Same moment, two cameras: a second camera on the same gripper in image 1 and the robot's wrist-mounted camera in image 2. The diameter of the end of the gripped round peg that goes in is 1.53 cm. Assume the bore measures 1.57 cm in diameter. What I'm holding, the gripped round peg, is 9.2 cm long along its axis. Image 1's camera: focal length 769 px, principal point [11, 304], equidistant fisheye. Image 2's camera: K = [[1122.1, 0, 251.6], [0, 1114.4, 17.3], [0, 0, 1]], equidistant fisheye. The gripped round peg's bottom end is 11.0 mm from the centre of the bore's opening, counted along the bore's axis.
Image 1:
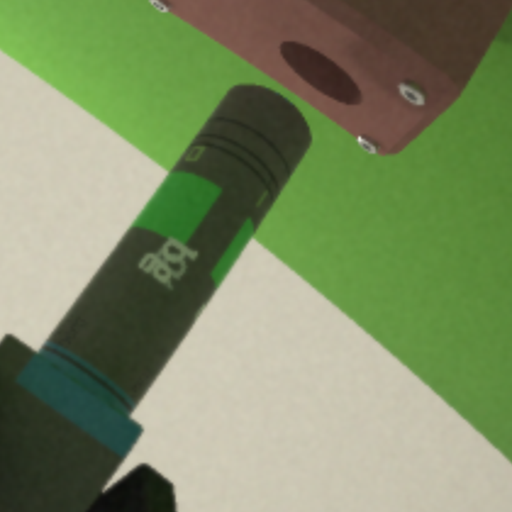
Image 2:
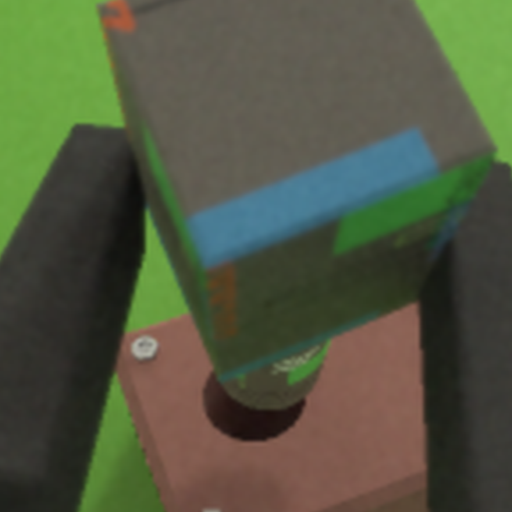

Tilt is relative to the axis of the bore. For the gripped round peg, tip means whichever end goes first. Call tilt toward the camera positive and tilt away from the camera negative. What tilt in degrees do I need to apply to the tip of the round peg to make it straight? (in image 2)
+17°
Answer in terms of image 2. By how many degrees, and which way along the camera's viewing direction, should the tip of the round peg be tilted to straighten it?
17° toward the camera
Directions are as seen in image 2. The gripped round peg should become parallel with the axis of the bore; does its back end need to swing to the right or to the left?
left
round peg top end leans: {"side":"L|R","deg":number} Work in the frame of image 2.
{"side":"R","deg":2}
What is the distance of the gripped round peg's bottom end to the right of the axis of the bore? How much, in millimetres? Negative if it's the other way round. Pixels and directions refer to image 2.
2.6
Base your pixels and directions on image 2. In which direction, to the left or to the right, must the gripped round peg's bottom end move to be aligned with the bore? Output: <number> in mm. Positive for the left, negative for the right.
2.6
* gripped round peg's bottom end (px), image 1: [270, 116]
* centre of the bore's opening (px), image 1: [320, 73]
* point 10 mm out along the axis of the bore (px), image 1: [286, 122]
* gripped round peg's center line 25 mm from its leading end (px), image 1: [187, 238]
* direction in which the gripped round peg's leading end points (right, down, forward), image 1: [0.60, -0.79, 0.17]
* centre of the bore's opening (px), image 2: [254, 395]
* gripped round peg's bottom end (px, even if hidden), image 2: [268, 359]
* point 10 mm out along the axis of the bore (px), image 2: [250, 364]
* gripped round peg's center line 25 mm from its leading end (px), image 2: [271, 317]
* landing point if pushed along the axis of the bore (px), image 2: [271, 393]
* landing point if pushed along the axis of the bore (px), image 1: [307, 63]
